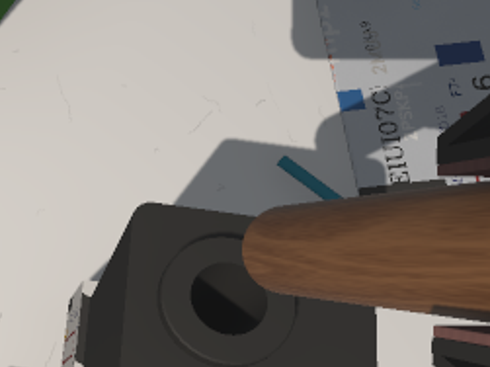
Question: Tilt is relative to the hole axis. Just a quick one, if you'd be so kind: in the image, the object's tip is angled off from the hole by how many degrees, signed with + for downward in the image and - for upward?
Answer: -22°
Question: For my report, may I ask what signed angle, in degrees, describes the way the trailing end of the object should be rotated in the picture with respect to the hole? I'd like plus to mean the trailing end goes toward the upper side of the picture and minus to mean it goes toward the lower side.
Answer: +22°
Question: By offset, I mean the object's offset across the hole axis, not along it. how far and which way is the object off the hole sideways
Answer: 1 mm right
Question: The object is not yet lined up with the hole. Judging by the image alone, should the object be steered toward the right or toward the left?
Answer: Toward the left
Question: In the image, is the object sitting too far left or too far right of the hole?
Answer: Right
